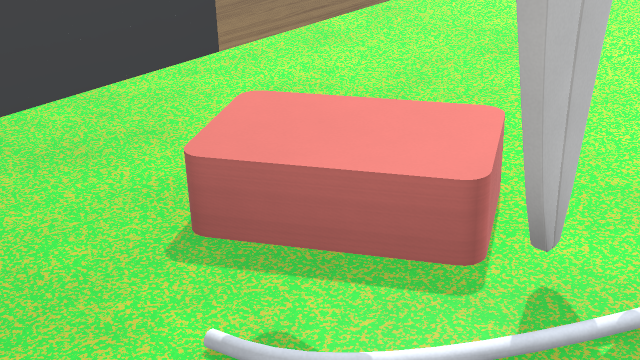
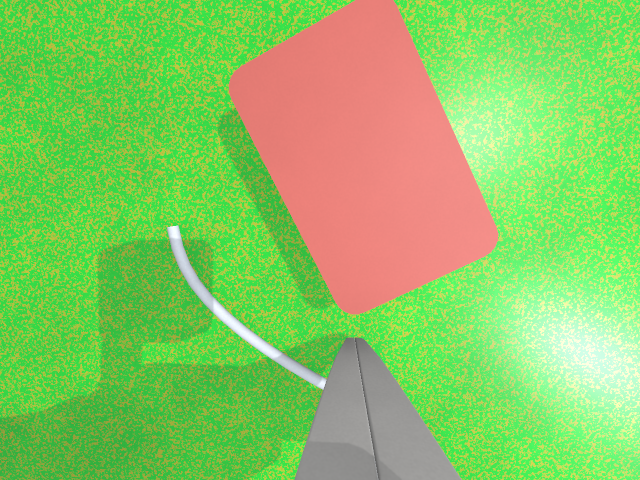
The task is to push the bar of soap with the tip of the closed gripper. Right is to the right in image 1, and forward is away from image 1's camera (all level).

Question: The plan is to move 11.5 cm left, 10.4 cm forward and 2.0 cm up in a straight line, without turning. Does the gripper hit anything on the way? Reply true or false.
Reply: true
